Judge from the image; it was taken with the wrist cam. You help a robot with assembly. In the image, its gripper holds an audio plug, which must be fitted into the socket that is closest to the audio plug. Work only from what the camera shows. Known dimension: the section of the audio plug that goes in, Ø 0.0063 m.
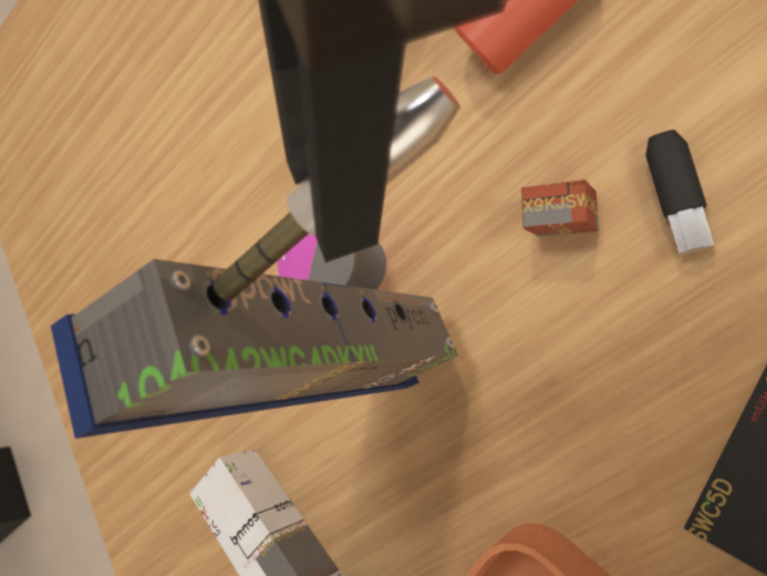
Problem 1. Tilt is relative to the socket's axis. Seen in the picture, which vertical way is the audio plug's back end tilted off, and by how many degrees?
Up, 8°

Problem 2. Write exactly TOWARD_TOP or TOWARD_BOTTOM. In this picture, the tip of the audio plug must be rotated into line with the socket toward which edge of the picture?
TOWARD_TOP

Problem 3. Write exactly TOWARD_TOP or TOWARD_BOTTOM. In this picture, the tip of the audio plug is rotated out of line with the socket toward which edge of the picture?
TOWARD_BOTTOM

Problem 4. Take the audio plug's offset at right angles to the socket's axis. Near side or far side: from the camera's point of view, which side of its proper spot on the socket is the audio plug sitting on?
Near side
